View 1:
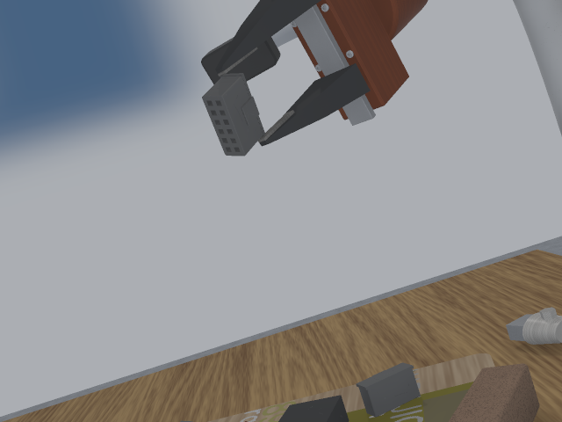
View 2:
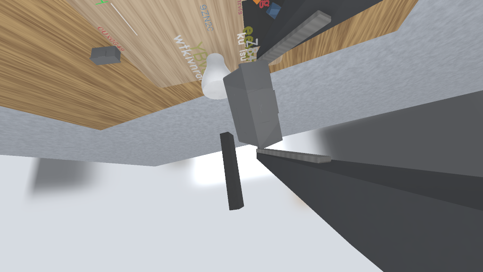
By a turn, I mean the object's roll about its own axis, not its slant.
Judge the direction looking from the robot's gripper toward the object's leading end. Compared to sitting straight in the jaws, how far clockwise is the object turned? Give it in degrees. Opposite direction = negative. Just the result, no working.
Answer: -18
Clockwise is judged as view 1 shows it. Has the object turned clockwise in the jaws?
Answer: Yes
